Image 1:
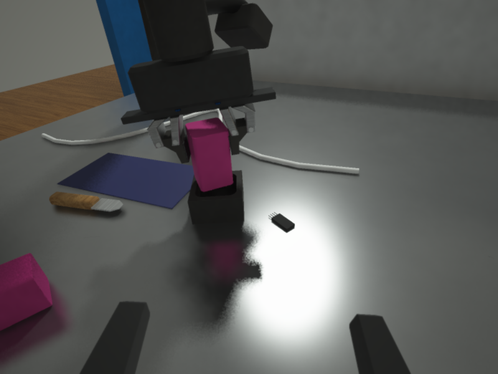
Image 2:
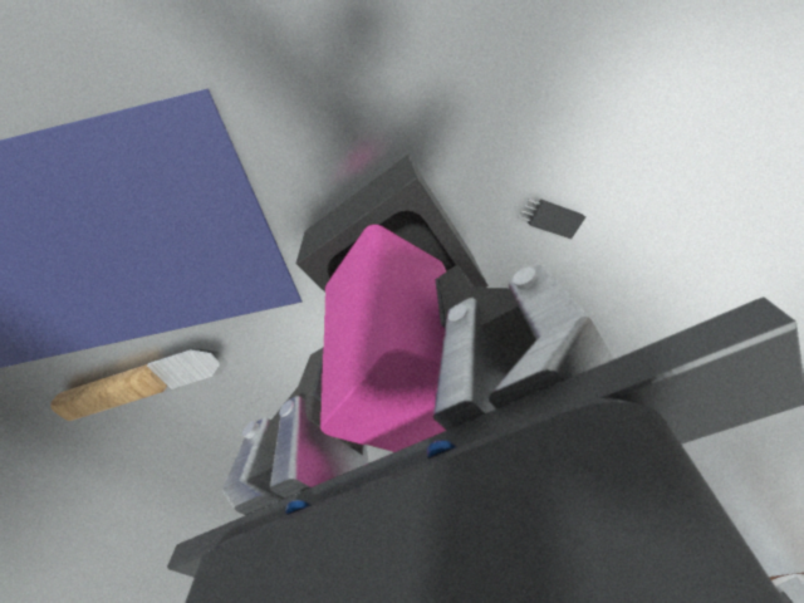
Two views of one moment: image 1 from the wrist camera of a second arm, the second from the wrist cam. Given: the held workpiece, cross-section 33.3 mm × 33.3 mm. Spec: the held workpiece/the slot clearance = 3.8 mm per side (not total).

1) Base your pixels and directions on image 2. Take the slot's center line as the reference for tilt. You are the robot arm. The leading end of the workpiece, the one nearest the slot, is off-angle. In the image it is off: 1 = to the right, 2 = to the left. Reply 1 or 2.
2
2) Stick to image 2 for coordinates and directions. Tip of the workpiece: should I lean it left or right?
Right.
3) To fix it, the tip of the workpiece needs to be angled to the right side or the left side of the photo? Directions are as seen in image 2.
It needs to be angled to the right side.
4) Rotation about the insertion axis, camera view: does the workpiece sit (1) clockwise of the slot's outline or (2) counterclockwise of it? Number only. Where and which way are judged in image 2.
2
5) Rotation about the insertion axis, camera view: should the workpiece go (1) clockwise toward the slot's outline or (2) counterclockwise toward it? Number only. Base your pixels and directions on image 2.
1
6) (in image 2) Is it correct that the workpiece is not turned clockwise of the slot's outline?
Yes
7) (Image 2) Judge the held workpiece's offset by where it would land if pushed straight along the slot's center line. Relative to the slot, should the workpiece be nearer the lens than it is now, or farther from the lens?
Farther
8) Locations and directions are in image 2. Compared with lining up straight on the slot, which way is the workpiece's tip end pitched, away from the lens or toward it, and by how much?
Toward the lens, 3°
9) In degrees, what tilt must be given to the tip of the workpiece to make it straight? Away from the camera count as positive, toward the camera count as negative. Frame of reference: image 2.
+3°
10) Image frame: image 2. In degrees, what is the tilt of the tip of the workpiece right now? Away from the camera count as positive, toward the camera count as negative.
-3°
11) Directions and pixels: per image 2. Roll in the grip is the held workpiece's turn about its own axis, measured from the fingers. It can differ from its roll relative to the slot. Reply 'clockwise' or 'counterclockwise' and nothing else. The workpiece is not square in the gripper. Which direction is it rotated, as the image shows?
counterclockwise
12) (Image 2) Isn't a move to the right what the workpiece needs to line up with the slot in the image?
Yes
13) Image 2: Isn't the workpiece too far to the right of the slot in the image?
No
